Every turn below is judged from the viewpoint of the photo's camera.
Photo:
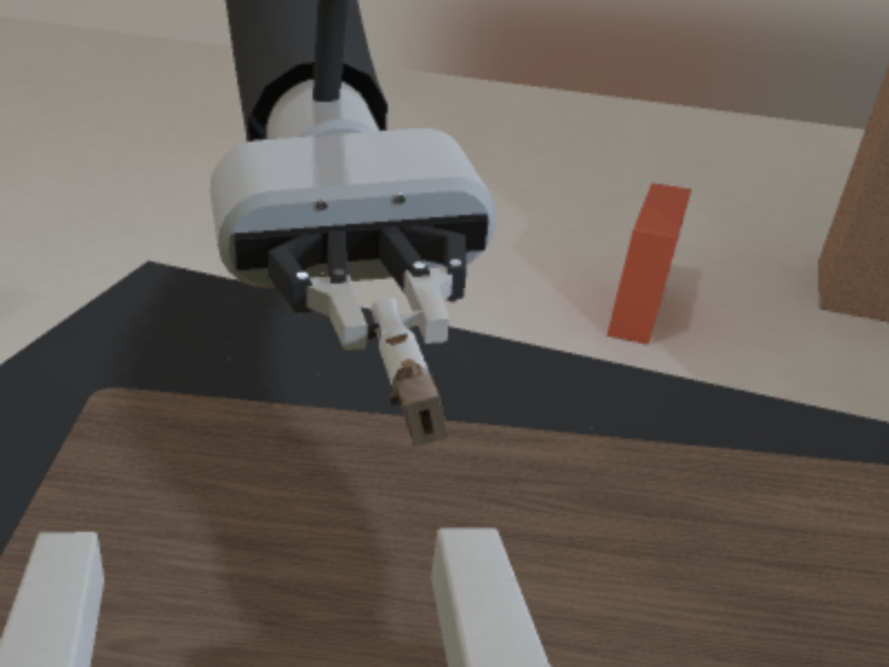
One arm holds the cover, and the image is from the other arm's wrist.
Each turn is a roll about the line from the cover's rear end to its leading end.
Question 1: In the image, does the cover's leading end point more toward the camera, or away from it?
Toward
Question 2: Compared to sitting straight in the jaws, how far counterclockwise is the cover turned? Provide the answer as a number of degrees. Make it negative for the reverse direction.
14
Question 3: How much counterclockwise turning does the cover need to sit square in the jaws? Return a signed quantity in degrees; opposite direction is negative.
-14
